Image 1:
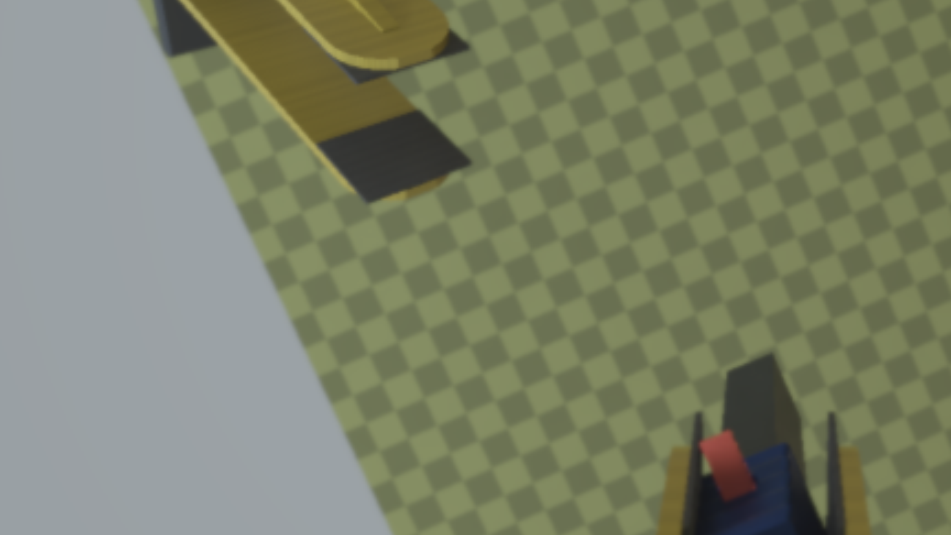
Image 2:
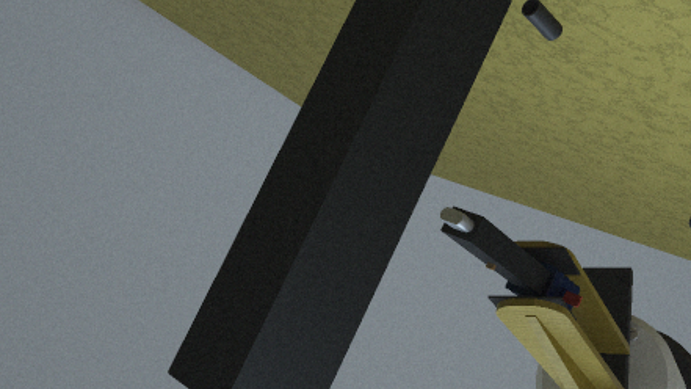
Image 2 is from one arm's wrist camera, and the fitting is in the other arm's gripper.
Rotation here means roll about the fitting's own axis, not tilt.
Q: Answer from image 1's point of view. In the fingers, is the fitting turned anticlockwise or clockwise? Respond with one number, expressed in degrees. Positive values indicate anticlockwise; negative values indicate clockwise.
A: 23
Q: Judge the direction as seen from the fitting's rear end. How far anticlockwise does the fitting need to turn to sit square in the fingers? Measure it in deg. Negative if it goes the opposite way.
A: -23
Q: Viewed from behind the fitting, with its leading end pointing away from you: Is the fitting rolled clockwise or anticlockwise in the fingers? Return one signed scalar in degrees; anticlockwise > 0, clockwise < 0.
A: 23
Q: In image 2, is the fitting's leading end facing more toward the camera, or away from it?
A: toward
